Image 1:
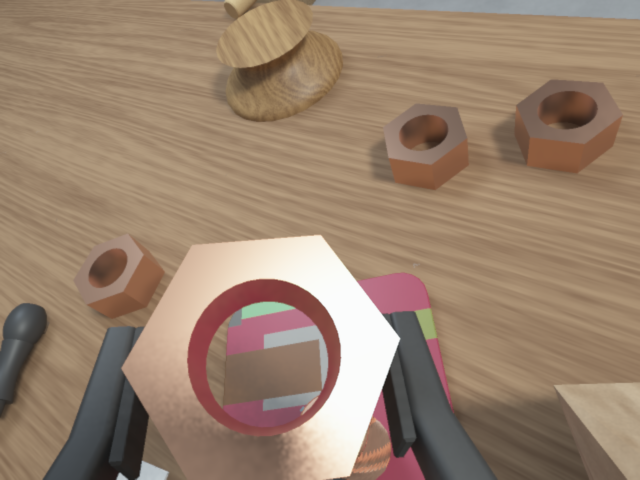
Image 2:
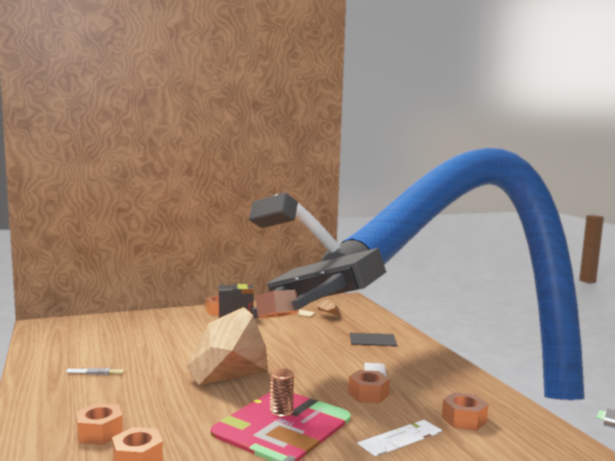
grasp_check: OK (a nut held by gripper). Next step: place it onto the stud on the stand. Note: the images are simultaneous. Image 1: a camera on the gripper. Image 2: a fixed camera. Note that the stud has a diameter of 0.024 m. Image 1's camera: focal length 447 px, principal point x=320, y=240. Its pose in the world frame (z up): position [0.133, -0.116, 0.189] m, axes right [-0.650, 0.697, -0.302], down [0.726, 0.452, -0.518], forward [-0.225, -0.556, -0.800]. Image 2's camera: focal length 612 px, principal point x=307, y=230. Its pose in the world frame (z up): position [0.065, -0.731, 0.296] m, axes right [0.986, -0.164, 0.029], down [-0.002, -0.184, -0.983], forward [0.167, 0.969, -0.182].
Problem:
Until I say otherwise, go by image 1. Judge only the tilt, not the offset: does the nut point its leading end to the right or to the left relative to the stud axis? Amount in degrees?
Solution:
22 degrees left
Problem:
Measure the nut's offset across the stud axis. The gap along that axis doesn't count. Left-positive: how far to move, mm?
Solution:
4 mm
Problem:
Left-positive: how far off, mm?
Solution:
-4 mm
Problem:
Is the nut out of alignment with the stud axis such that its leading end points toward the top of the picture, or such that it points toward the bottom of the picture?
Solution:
Up
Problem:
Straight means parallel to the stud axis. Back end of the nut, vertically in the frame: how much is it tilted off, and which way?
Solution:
14°, down
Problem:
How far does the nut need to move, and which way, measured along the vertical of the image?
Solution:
3 mm toward the bottom
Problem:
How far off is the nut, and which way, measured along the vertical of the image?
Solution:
3 mm toward the top
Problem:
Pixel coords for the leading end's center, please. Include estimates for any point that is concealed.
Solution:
x=267, y=361
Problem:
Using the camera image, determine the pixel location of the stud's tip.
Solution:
x=331, y=429
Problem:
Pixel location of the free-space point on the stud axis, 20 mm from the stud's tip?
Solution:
x=310, y=415
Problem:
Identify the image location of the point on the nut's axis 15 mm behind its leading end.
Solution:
x=266, y=355
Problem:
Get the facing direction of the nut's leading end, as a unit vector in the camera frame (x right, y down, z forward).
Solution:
[-0.09, 0.33, 0.94]
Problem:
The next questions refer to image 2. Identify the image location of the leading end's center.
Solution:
x=279, y=314
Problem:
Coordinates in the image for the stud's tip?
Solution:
x=282, y=372
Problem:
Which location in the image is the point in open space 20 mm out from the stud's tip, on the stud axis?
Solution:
x=283, y=353
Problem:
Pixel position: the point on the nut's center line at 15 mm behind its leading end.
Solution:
x=277, y=299
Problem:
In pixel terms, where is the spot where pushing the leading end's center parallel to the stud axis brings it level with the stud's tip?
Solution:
x=277, y=372
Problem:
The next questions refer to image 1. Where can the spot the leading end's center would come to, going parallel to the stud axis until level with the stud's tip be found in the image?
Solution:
x=343, y=419
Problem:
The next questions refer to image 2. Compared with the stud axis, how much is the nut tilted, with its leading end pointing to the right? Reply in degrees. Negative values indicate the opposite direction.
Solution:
8
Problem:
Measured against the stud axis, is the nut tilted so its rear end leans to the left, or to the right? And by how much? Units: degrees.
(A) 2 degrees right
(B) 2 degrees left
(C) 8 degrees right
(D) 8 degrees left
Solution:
D
